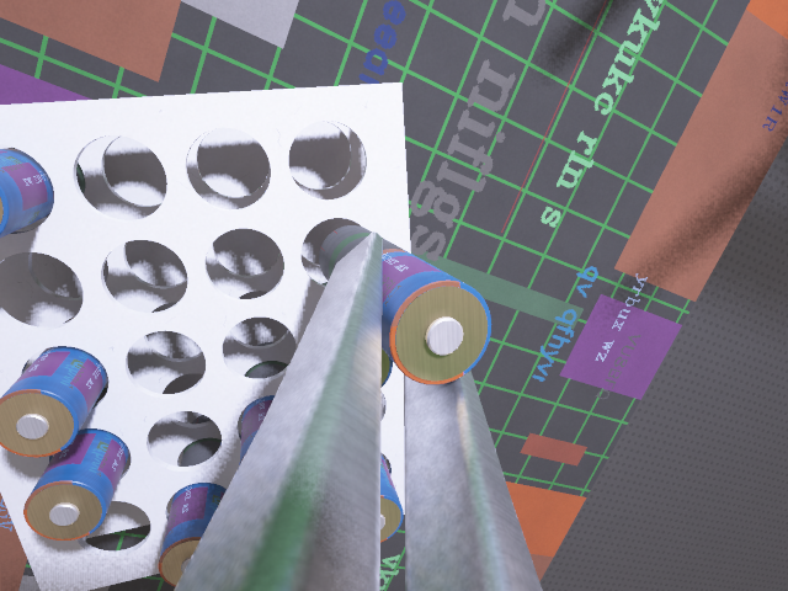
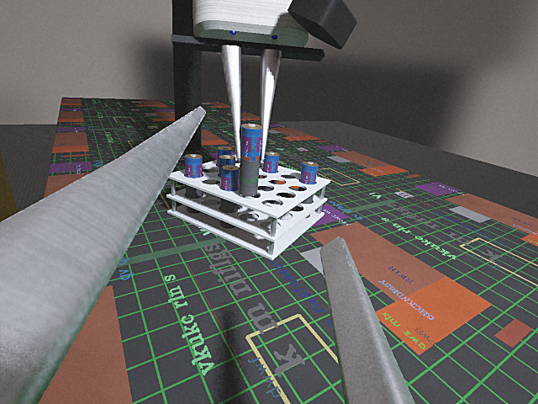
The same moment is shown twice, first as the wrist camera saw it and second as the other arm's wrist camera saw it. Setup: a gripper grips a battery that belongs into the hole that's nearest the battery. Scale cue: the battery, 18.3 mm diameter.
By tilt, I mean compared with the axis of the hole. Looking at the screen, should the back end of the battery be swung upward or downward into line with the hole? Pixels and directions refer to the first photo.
downward
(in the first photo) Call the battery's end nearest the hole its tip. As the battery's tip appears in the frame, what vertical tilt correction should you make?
Tip tilted up
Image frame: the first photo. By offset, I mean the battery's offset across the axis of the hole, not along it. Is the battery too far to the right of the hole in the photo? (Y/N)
Y
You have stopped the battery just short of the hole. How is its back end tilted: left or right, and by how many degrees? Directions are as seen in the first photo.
Right, 4.0°
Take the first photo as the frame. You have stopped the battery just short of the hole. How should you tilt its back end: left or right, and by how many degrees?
Left, 4.0°
